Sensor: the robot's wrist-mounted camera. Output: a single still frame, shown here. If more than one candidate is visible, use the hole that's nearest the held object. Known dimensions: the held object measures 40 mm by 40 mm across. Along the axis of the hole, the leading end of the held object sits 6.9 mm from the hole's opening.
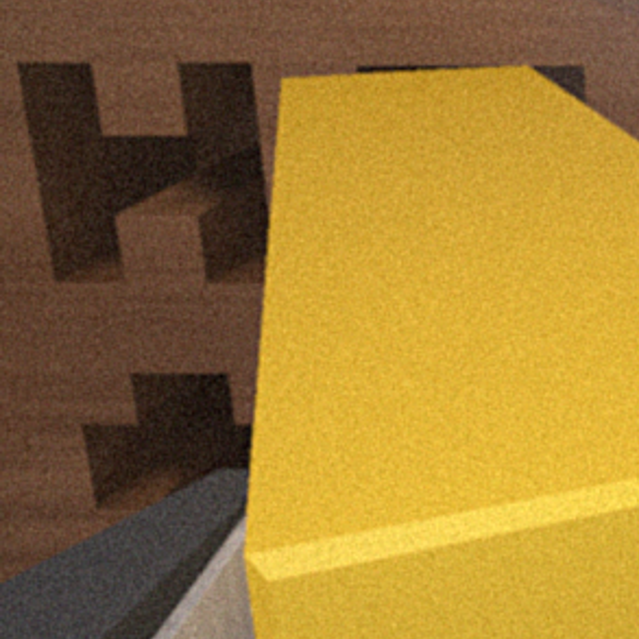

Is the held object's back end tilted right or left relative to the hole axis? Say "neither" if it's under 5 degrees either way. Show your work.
Leading end at (417, 185)
50 mm back along its center line: (457, 277)
If it were straight, that would be at (314, 285)
The difference has a component of 136.0 px right
At about 7.73 px/mm, that's 136.0 / 7.73 = 17.6 mm
Its back end leans asin(17.6 / 50) = 21° that way, so its leading end points left
So: right
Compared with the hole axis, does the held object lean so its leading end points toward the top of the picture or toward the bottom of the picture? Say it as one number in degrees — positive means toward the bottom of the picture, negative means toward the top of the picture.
0
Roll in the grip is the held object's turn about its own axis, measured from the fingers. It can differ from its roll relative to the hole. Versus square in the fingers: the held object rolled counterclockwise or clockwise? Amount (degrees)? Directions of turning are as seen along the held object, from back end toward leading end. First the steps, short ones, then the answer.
Across its leading end, its midline runs from (300, 195) to (525, 175)
Square in the fingers, that would run from (300, 195) to (525, 175)
So it's rolled about 0°
So: 0 degrees
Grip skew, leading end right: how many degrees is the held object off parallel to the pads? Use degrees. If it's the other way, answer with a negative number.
-21
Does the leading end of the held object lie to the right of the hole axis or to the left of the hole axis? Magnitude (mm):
9.0 mm left
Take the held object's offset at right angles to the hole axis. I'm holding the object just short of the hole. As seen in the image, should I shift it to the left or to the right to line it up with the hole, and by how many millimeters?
To the right, 9.0 mm
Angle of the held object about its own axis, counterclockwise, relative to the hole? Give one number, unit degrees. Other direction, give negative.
0
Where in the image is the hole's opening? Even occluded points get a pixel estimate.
(476, 176)
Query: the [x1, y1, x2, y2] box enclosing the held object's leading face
[288, 70, 530, 301]
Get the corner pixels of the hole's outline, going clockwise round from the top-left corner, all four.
(355, 65), (584, 65), (590, 280), (374, 280)
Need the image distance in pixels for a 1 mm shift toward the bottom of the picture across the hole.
5.4
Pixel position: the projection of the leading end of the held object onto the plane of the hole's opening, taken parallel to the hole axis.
(427, 175)
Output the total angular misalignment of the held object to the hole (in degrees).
21
